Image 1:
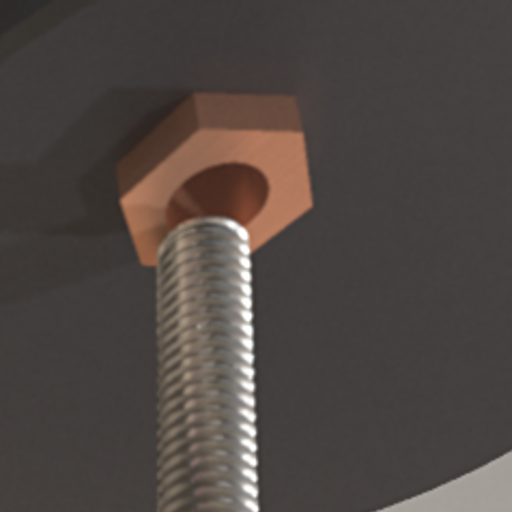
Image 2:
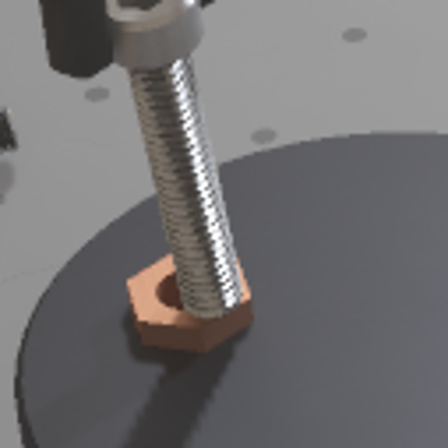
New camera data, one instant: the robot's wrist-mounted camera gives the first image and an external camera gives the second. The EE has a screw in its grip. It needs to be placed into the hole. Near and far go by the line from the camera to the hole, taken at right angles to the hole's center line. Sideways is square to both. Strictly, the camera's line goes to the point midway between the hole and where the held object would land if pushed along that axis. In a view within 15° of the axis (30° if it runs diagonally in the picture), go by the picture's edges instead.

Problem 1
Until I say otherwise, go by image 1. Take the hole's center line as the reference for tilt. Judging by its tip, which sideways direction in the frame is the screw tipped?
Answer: Right

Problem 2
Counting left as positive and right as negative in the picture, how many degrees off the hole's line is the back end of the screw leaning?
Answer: 5.9°

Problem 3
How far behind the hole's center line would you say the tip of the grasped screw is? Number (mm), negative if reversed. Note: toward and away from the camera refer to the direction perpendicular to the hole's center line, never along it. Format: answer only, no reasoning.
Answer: +4.1

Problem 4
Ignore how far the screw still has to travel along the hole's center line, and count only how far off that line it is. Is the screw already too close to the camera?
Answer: No
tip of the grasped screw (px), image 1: (202, 247)
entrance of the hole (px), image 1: (216, 203)
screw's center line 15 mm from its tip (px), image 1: (204, 386)
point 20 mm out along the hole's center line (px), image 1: (249, 396)
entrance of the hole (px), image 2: (188, 289)
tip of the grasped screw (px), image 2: (213, 298)
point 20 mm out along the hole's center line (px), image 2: (172, 163)
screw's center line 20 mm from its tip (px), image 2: (186, 181)
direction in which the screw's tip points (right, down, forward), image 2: [0.15, 0.75, 0.65]
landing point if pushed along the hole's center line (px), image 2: (213, 302)
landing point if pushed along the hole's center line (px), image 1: (201, 242)
